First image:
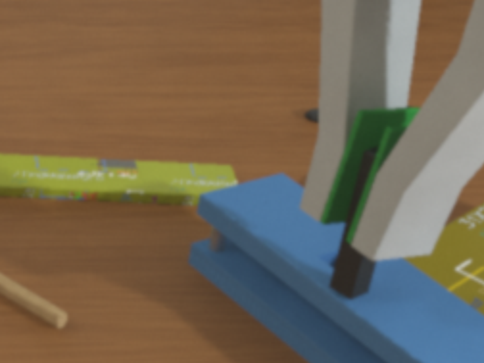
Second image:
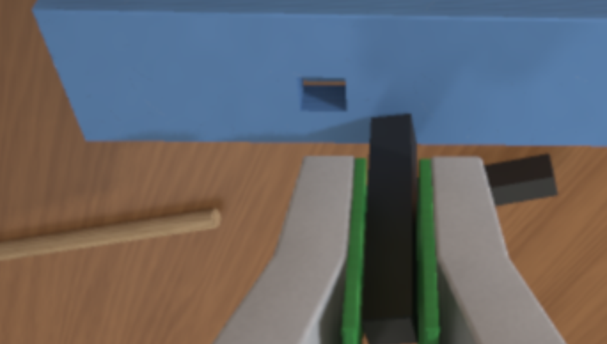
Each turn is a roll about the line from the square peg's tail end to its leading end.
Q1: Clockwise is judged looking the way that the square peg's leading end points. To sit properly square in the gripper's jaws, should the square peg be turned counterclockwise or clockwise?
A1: Clockwise
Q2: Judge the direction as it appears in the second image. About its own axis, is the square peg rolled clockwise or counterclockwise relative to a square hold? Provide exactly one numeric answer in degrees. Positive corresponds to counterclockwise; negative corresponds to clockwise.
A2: 10
